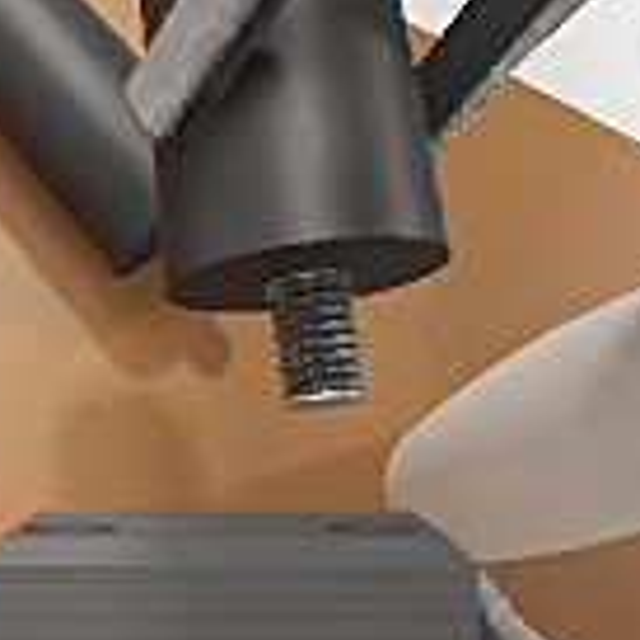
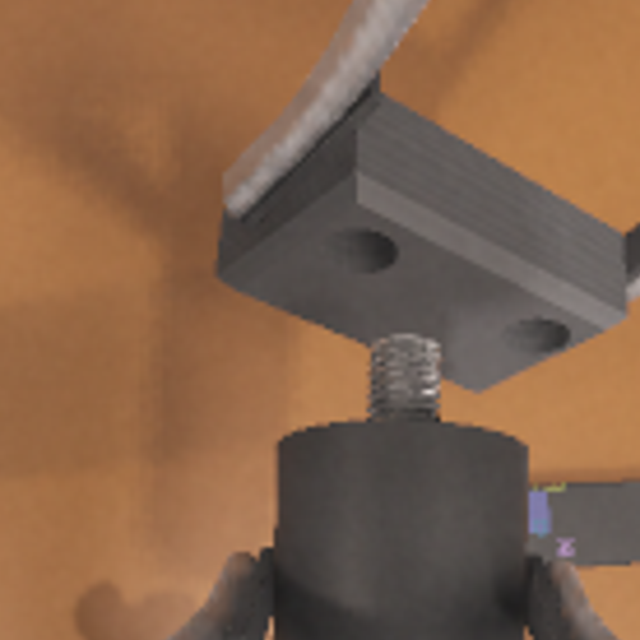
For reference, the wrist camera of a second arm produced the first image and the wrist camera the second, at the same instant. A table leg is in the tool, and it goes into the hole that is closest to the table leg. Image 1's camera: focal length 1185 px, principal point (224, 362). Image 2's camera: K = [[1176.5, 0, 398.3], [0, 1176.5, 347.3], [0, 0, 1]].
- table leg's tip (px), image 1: (324, 404)
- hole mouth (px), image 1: (374, 528)
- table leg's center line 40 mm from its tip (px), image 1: (277, 65)
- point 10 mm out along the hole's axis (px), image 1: (373, 440)
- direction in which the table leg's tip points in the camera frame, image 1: [0.12, 0.98, -0.16]
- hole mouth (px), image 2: (359, 252)
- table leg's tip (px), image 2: (405, 346)
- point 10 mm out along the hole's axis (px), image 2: (356, 313)
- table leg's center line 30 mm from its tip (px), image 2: (400, 573)
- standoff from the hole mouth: 14 mm
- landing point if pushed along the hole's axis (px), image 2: (407, 258)
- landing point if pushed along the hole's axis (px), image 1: (325, 532)
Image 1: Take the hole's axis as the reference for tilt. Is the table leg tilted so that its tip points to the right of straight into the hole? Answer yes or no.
yes
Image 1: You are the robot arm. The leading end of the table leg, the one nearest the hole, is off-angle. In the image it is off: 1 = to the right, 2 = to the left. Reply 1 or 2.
1
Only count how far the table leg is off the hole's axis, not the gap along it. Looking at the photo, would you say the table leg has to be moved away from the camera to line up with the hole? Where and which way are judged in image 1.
Yes
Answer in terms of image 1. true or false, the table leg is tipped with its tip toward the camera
true
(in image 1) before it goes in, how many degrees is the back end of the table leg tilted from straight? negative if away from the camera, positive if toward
-8°
